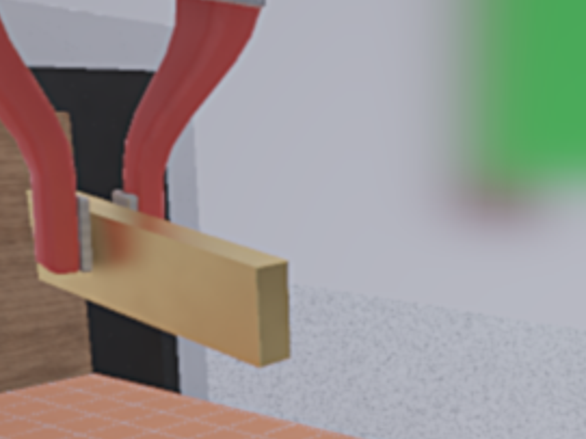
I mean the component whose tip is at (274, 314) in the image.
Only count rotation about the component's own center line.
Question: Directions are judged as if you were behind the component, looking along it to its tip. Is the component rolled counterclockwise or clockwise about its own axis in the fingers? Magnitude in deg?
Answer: clockwise, 4 degrees
